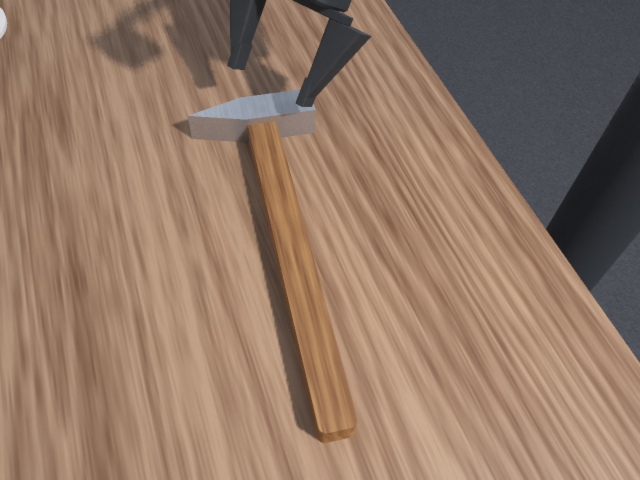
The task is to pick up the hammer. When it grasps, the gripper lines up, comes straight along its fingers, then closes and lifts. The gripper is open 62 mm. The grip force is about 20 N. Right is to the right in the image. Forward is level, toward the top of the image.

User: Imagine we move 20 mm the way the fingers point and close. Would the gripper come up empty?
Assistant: Yes
